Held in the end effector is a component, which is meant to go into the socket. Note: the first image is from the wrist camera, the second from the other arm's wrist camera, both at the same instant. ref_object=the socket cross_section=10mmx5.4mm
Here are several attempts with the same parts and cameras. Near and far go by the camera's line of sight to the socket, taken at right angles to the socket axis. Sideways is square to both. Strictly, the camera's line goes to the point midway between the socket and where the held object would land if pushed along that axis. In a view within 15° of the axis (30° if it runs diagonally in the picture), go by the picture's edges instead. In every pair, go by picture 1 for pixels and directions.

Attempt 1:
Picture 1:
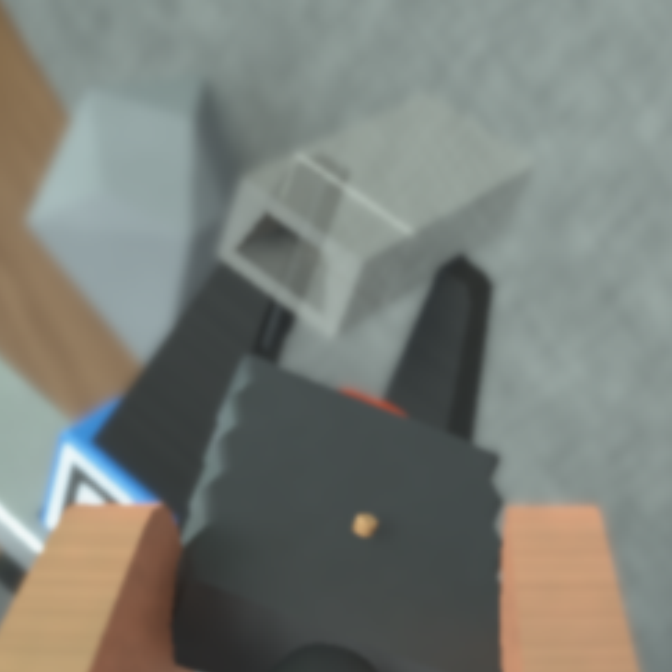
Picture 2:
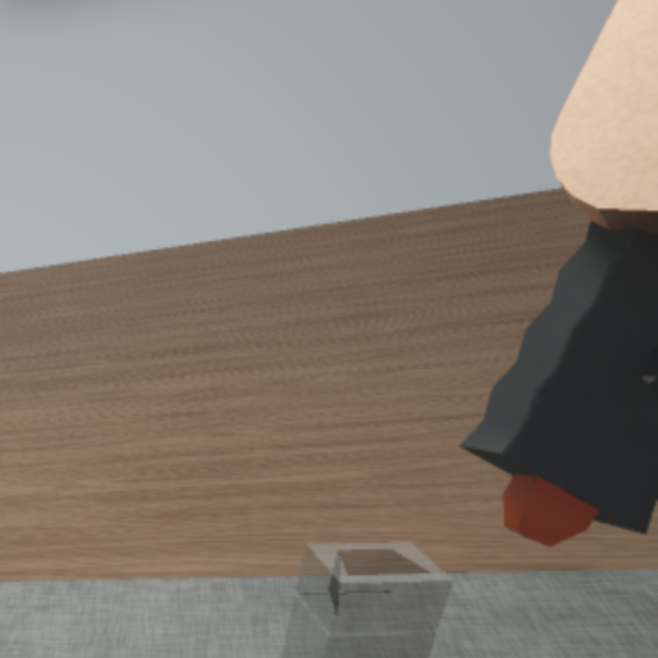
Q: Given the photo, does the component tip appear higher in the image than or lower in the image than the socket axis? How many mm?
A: lower, 13.4 mm

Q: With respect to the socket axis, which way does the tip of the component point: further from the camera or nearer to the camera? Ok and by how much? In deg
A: further, 28.4°

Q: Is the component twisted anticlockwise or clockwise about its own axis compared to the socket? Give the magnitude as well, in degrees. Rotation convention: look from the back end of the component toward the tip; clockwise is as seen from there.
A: anticlockwise, 0.2°

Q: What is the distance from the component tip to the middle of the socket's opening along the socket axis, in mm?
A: 5.4 mm

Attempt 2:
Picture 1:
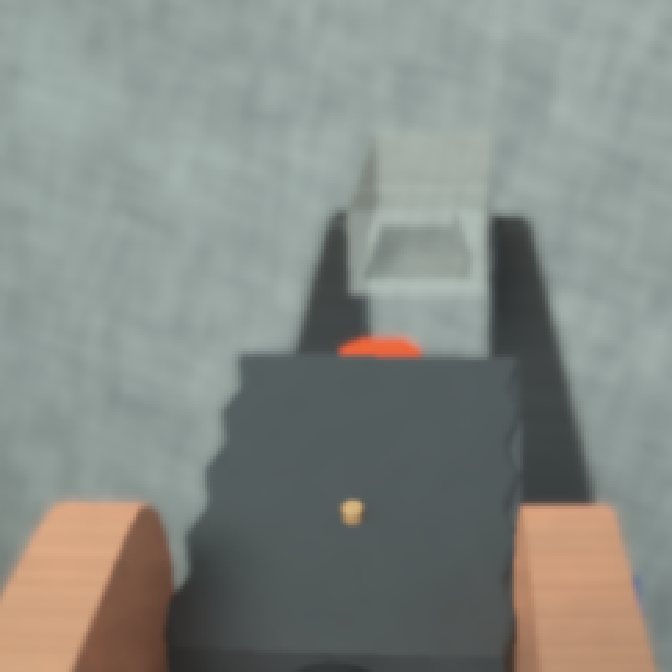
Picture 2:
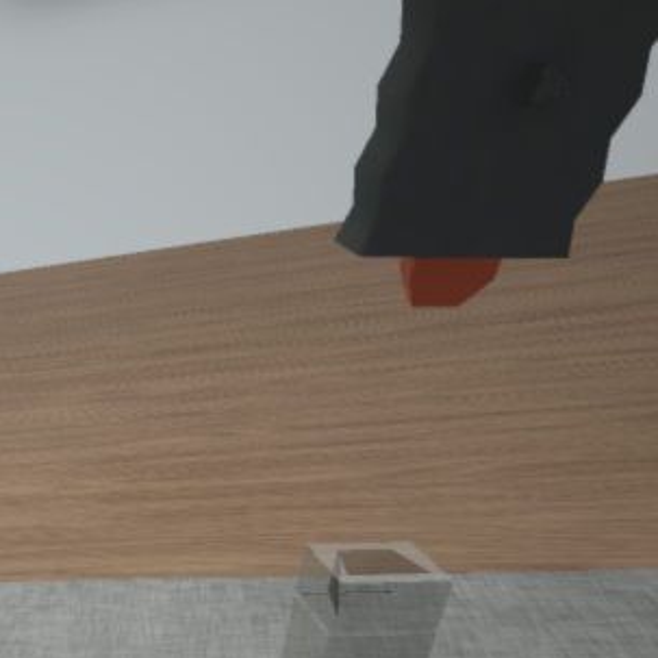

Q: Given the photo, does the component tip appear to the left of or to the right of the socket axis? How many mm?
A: left, 0.8 mm

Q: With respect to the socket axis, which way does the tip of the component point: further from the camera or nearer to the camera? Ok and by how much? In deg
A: nearer, 7.0°

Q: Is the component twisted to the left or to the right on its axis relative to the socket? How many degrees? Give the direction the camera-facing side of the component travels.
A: right, 1.2°

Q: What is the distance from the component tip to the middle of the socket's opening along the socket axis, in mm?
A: 30.1 mm

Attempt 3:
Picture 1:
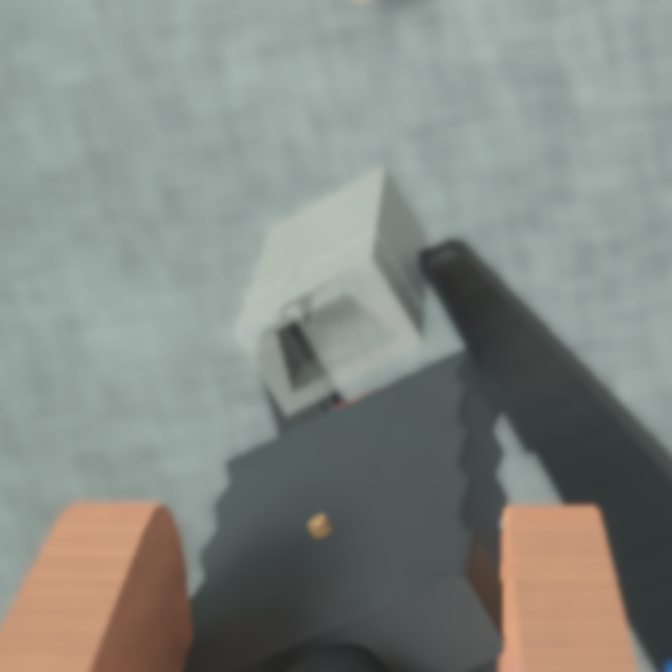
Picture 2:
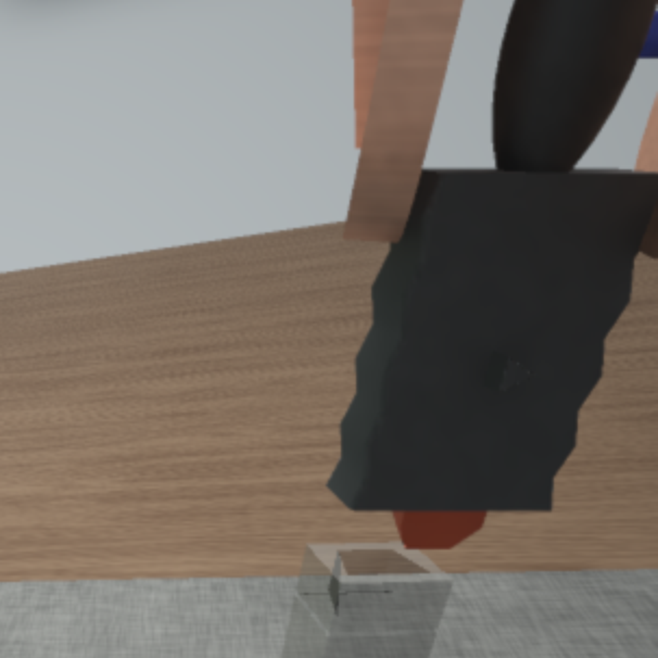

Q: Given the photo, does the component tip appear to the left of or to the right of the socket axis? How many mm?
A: right, 3.7 mm

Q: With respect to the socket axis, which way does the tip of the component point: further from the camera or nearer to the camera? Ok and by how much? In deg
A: further, 0.2°

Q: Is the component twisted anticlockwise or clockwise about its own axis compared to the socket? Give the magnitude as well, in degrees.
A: clockwise, 2.3°

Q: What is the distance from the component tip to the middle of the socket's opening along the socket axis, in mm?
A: 5.4 mm

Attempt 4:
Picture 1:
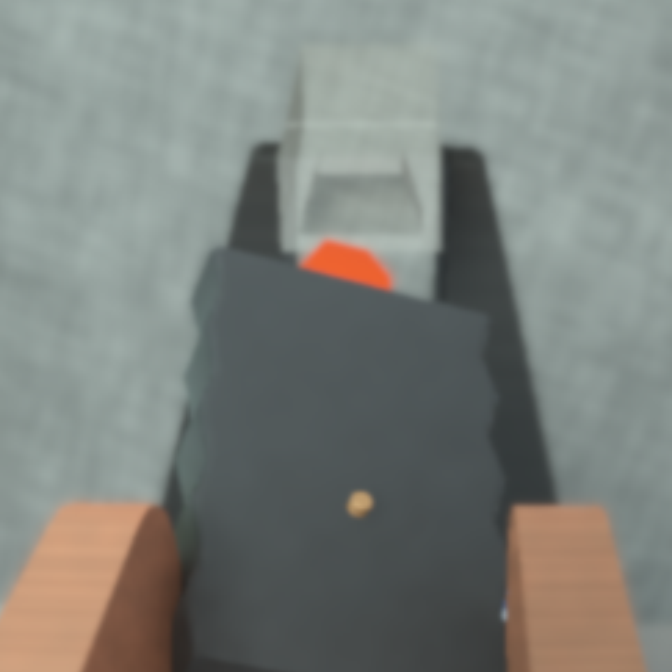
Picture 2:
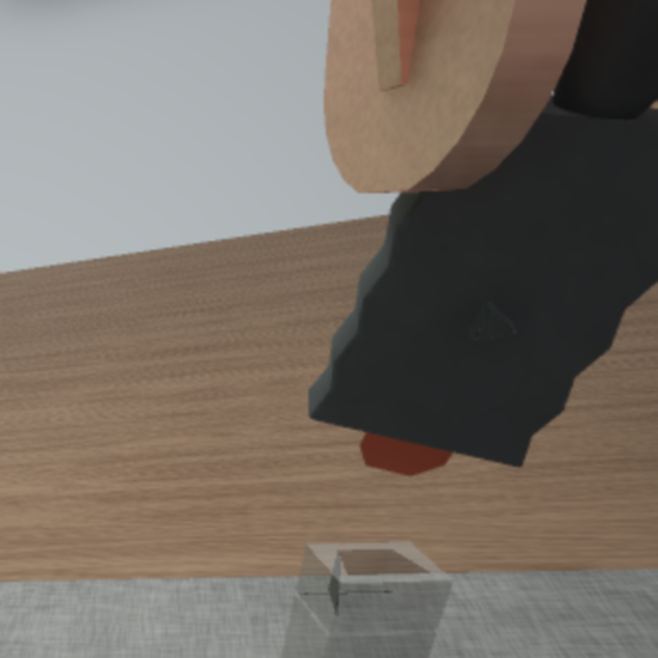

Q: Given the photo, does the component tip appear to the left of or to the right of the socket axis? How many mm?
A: left, 1.1 mm

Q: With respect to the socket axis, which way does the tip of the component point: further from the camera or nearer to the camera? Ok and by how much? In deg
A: nearer, 17.2°

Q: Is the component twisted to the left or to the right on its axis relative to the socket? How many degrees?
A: right, 21.6°

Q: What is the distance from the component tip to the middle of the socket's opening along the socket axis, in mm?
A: 12.1 mm

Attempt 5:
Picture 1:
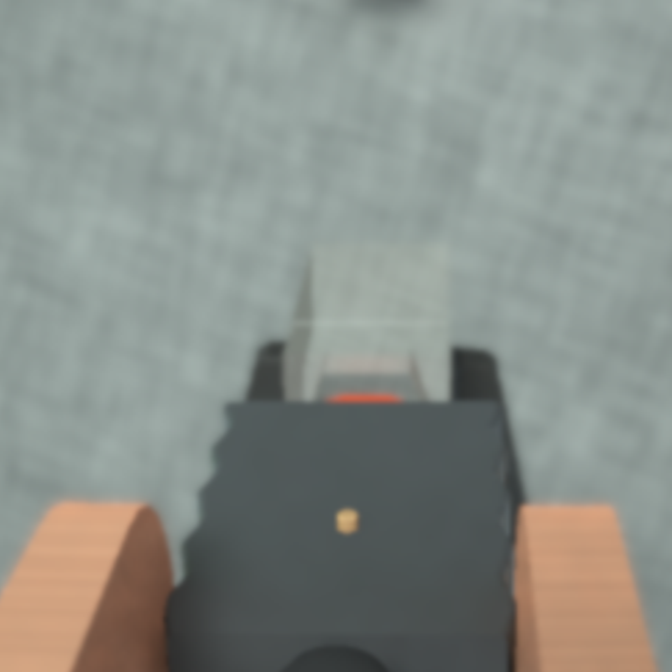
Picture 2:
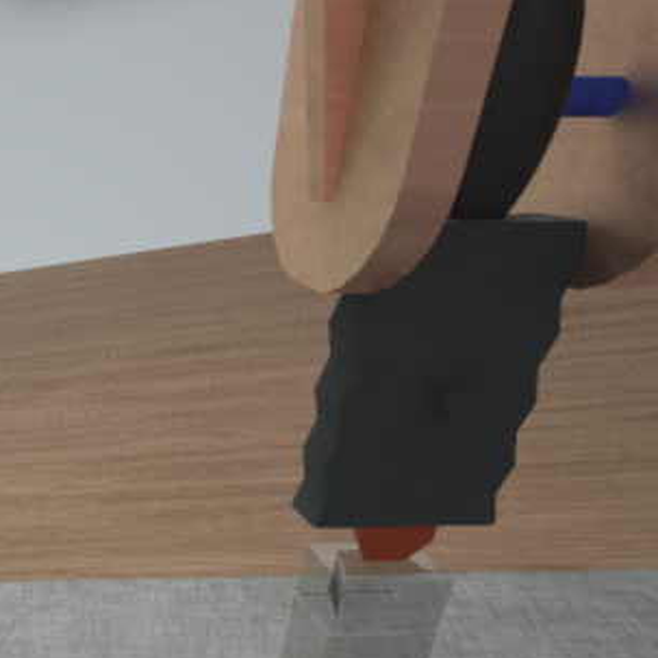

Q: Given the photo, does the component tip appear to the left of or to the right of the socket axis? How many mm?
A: 0.0 mm

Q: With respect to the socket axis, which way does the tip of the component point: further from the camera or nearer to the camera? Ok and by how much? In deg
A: 0.0°

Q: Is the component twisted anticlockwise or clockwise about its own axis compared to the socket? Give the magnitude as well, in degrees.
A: 0.0°

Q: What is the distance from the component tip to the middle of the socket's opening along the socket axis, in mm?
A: 0.8 mm
